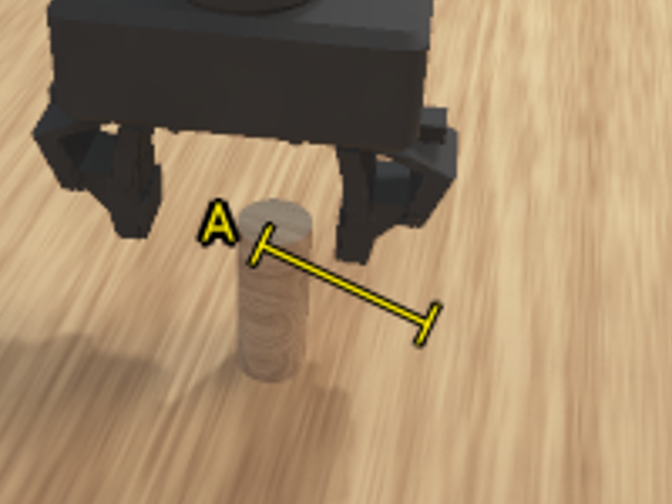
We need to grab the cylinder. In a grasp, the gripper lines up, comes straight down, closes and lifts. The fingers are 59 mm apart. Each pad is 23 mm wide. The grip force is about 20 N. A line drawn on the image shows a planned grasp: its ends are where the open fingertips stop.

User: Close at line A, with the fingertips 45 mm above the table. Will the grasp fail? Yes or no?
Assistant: Yes
